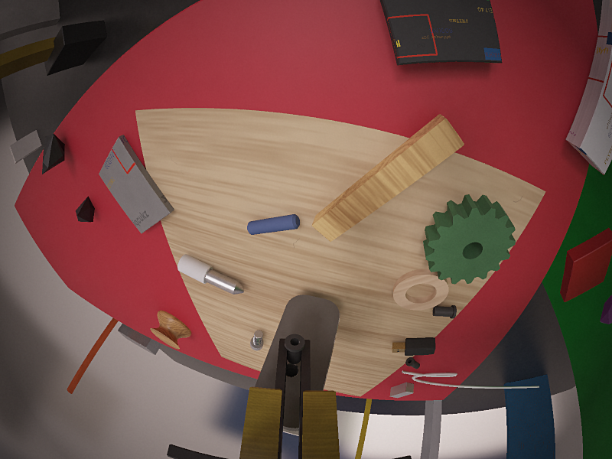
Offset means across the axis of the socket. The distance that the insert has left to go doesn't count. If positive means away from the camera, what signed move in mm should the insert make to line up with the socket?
-3.2 mm
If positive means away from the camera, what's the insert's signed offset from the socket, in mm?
+3.2 mm
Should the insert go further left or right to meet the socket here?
left
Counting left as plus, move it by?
2.0 mm
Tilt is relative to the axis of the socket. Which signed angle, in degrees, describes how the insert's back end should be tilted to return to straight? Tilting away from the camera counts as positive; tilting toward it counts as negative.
-10°
